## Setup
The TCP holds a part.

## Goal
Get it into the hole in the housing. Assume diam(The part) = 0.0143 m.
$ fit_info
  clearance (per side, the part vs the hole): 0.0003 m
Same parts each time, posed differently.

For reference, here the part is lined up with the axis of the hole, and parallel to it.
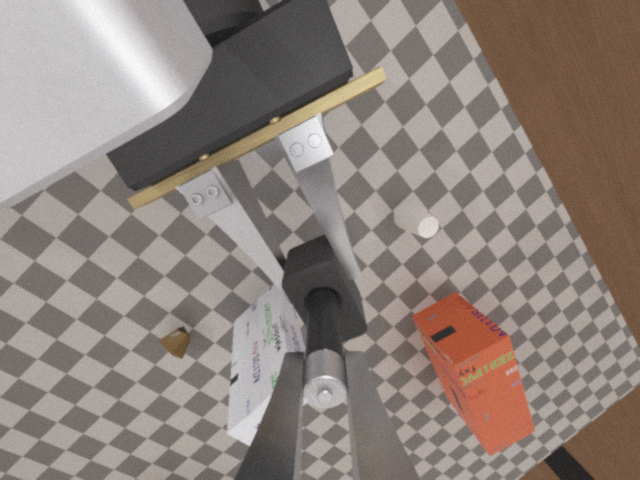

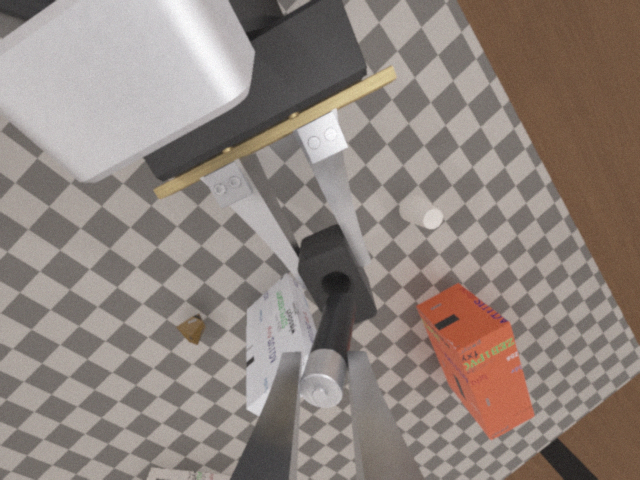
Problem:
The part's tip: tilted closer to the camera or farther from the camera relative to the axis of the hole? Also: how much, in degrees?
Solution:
farther, 3°

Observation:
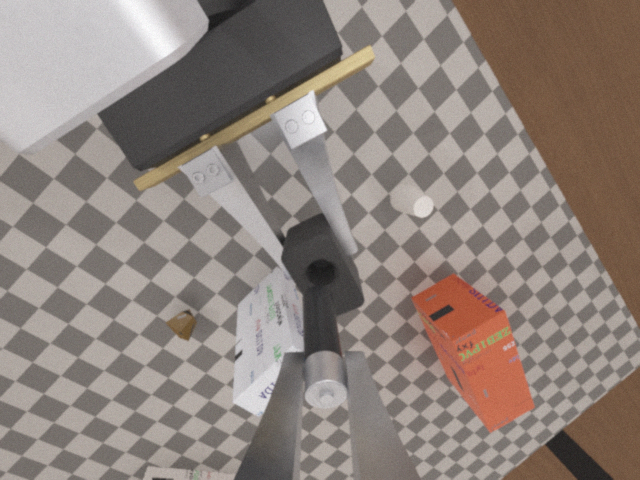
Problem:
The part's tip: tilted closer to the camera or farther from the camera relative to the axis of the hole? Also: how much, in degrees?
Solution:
closer, 5°

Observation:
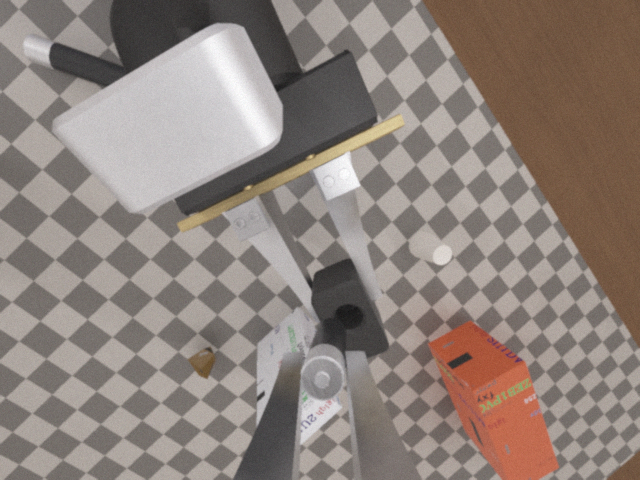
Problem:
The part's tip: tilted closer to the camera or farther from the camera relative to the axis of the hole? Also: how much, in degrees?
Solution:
farther, 18°

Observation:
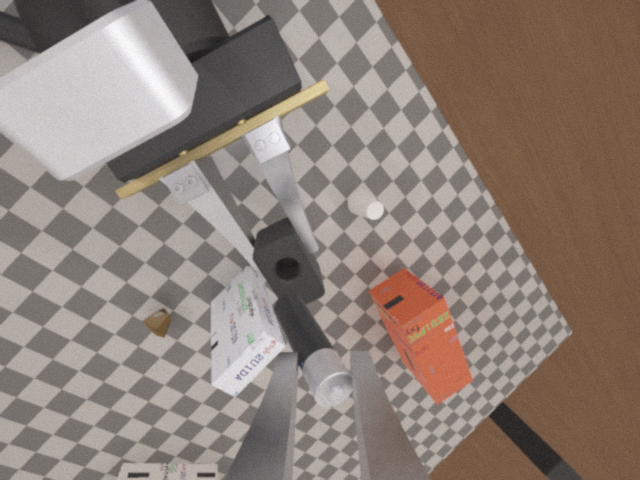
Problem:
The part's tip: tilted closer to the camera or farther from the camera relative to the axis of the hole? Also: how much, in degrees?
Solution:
farther, 1°

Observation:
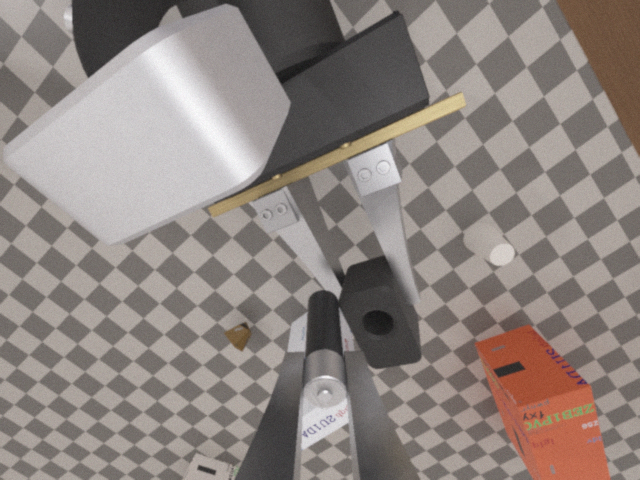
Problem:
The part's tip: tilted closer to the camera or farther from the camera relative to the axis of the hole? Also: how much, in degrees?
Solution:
farther, 2°

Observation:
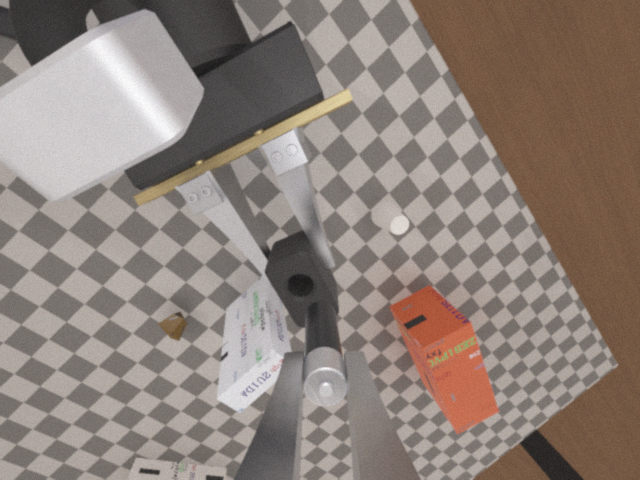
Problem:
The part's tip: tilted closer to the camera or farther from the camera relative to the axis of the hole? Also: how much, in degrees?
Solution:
farther, 10°

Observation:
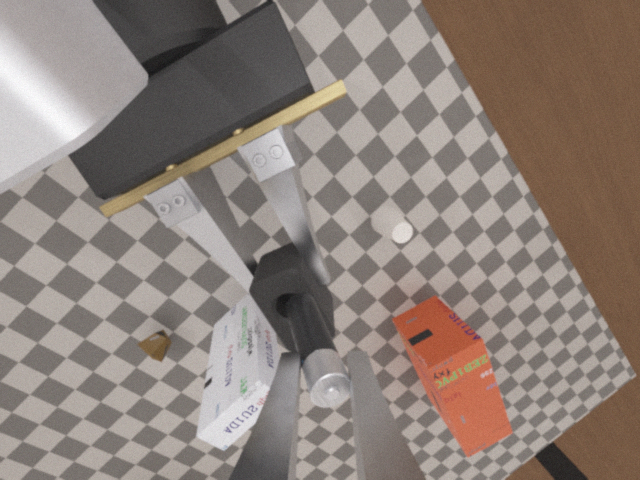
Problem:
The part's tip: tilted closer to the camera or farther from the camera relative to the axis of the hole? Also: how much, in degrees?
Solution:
farther, 4°
